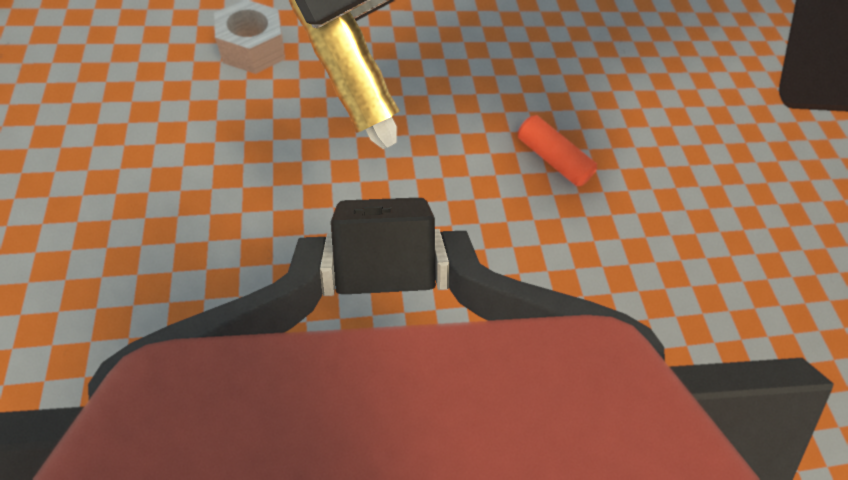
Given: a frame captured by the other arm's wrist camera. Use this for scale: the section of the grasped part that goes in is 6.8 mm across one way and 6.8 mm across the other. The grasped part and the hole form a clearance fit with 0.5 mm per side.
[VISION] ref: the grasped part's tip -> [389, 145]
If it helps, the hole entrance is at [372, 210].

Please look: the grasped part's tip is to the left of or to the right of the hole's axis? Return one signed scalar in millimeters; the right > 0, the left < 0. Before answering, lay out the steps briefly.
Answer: Tip at [389, 145], hole at [372, 210]
Gap along the axis ≈ 12.5 mm
Pushed straight in, it lands at [391, 197]
Its miss has a component of 19.4 px to the right
Scale that way ≈ 4.34 px/mm
Offset = 19.4 / 4.34 = 4.5 mm
Answer: 4.5
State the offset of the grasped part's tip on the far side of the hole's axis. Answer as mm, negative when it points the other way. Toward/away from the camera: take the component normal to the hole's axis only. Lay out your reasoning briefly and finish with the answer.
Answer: Tip at [389, 145], hole at [372, 210]
Gap along the axis ≈ 12.5 mm
Pushed straight in, it lands at [391, 197]
Its miss has a component of 12.9 px further from the camera
Scale that way ≈ 0.91 px/mm
Offset = 12.9 / 0.91 = 14.2 mm
Answer: 14.2
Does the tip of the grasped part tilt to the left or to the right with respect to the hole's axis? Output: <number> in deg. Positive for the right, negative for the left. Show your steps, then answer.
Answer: Tip at [389, 145]
20 mm back along its center line: [349, 65]
If it were straight, that would be at [386, 56]
The difference has a component of 36.8 px to the left
At about 4.43 px/mm, that's 36.8 / 4.43 = 8.3 mm
Its back end leans asin(8.3 / 20) = 25° that way, so its tip points to the right
Answer: 25
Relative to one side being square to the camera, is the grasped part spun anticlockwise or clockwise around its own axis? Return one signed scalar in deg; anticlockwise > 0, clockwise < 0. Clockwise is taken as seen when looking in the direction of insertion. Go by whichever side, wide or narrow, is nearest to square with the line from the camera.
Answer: 1
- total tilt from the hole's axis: 25 degrees
